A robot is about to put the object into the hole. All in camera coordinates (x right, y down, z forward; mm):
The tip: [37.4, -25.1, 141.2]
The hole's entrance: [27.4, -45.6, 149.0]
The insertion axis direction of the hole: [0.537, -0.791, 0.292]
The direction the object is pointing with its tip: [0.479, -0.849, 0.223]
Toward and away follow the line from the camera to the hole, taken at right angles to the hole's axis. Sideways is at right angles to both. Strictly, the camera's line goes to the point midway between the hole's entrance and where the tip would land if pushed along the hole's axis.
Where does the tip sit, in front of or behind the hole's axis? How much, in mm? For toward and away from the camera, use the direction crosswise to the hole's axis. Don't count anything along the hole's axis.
3 mm in front

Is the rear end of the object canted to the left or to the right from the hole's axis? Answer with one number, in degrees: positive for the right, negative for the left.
4

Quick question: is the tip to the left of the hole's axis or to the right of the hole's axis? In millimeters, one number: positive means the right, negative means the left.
20

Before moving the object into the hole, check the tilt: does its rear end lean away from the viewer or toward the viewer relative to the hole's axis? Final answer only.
Away
